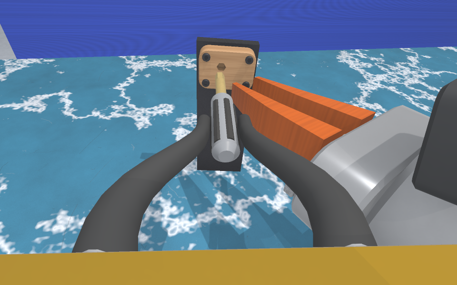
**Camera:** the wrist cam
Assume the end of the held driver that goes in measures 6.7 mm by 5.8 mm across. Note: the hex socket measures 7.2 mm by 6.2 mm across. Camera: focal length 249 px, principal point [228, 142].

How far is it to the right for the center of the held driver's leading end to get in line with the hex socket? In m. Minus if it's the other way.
0.0011
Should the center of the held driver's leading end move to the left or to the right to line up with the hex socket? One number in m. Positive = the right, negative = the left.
0.0011
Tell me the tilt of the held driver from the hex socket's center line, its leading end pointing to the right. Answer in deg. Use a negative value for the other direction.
-2
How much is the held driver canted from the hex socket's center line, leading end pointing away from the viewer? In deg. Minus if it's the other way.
0
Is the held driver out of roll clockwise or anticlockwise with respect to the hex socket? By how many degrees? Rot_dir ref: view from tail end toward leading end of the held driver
Hard to tell from this view: somewhere between 19° clockwise and 9° anticlockwise. A closer look or another angle would help.
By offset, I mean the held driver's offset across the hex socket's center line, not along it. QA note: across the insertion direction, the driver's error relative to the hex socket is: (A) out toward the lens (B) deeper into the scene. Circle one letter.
B
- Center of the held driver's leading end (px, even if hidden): [219, 75]
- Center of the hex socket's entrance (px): [221, 67]
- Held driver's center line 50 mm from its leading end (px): [222, 113]
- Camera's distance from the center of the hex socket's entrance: 19.8 cm
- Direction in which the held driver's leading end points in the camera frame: [-0.06, -0.64, 0.77]
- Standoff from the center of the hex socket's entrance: 0.0119 m
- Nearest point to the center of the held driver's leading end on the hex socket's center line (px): [221, 73]
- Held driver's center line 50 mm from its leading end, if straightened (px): [219, 113]
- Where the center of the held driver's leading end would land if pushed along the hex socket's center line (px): [219, 69]
